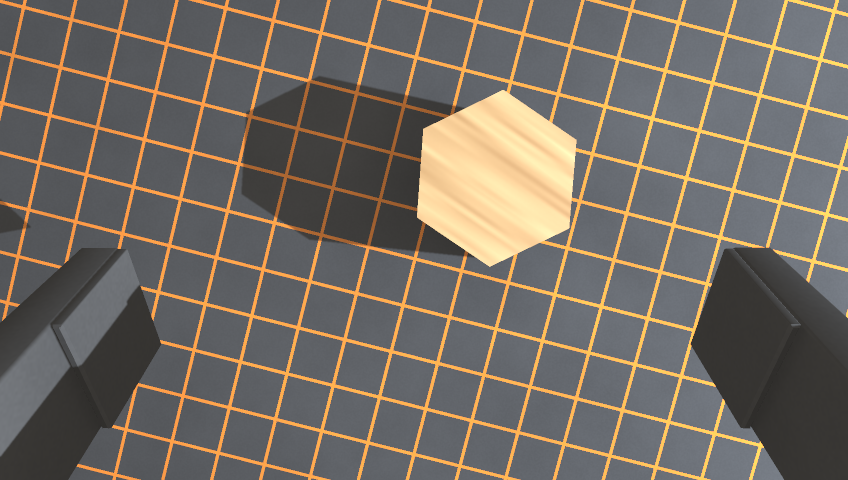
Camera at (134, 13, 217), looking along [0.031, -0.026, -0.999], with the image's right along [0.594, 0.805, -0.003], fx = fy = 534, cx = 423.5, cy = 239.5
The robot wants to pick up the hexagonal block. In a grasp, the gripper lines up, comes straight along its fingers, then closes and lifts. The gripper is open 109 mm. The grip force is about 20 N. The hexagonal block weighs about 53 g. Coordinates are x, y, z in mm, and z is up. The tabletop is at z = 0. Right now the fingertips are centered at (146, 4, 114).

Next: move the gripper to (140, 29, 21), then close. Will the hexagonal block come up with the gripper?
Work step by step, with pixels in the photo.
Open fingertips: (321, 206) and (618, 206)
Their height above the table: 21 mm
Way in: clear.
The fingers overlap it by 26 mm from their tips.
Width at the pads: 51 mm
Once gripped, the pads press on it head-on.
Weight: about 53 g
Center of mass: (489, 182)
The pads can hold that.
Answer: Yes

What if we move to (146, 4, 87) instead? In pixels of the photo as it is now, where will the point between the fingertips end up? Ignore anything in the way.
(425, 282)

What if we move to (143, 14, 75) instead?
(449, 245)

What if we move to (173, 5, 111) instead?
(510, 398)

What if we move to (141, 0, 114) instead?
(394, 288)

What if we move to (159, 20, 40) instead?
(486, 268)

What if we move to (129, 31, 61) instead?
(464, 169)

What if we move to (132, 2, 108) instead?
(375, 243)

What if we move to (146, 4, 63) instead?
(425, 272)
